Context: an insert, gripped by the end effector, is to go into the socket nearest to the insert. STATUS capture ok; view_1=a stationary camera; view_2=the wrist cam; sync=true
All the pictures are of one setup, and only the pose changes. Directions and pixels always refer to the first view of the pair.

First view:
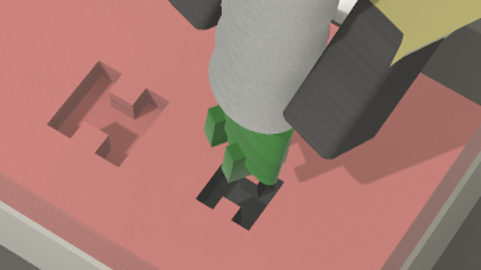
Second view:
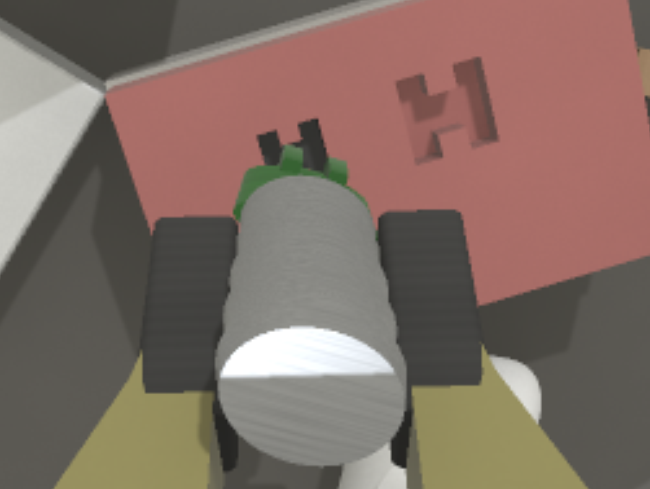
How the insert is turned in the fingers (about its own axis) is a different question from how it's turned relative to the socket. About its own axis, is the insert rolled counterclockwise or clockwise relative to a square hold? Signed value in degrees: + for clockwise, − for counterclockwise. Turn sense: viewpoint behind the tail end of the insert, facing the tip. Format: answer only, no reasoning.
18
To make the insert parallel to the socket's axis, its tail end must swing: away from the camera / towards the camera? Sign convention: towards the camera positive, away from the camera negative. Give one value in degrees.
-1
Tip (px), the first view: (243, 148)
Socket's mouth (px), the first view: (240, 190)
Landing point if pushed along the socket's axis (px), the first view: (245, 181)

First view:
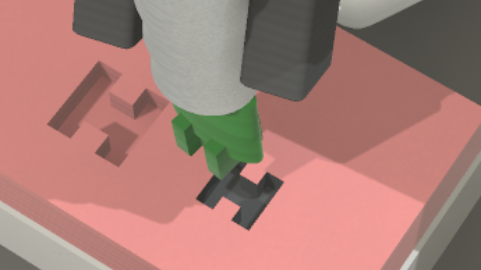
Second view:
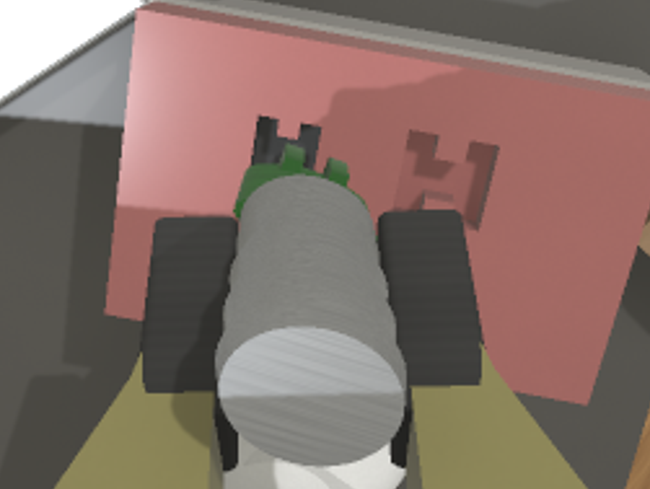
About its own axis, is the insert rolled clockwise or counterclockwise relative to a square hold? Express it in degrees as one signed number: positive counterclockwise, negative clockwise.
-20
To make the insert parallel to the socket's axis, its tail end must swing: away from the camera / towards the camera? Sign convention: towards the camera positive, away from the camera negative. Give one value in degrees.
3
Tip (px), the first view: (220, 143)
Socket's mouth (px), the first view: (240, 190)
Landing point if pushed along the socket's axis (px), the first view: (222, 170)

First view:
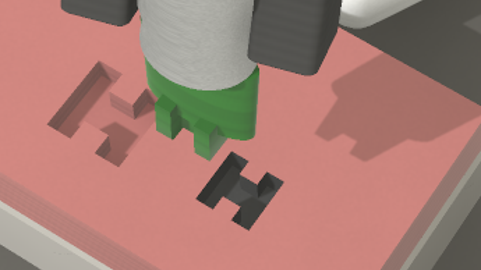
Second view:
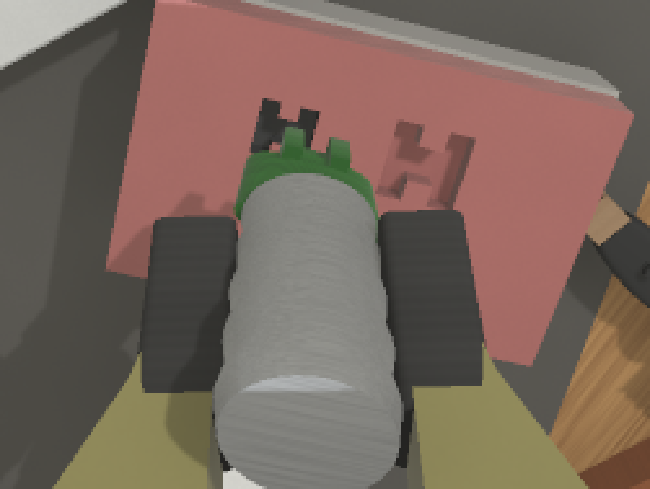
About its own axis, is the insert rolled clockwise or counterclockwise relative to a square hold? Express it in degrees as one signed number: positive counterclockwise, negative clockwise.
-16
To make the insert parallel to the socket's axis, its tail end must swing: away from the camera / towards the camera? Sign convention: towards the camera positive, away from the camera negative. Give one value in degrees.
3
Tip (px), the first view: (201, 124)
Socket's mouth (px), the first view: (240, 190)
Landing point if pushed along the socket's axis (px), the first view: (207, 199)

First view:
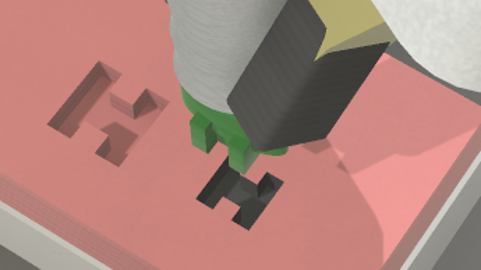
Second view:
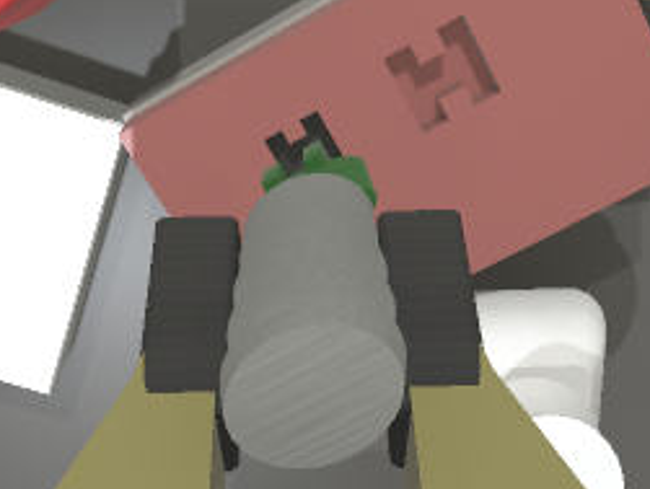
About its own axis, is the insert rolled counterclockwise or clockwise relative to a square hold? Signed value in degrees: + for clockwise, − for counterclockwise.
-28
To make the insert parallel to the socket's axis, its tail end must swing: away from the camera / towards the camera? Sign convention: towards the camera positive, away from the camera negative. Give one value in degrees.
0
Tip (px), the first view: (235, 137)
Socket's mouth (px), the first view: (240, 190)
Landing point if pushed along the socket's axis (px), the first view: (238, 190)
